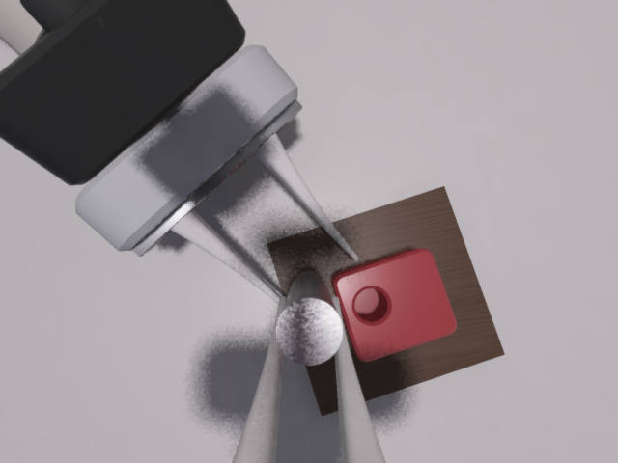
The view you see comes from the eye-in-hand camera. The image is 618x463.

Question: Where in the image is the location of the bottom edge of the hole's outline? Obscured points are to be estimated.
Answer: (372, 322)
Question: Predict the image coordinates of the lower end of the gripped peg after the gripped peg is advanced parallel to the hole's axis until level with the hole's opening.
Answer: (308, 286)
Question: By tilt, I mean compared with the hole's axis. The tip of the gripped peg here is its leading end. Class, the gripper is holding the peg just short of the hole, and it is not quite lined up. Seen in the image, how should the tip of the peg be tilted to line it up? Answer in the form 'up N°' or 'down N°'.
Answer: down 2°
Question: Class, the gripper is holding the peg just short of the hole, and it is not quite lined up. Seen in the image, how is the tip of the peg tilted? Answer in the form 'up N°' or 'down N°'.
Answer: up 2°
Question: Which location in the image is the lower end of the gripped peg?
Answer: (308, 287)
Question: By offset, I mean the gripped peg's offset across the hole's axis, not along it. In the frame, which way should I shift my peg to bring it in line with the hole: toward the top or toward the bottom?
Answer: bottom
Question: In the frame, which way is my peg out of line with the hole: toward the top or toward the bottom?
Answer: top
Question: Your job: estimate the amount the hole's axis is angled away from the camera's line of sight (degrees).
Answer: 13
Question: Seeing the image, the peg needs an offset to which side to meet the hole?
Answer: The right
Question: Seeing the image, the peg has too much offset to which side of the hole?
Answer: The left
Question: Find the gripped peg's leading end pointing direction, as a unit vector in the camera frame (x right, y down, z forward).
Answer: [0.00, 0.04, 1.00]
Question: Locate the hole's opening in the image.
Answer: (371, 305)
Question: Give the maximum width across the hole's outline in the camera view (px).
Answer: 34
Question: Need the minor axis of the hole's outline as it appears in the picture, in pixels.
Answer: 33
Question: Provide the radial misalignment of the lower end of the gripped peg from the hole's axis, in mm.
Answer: 39
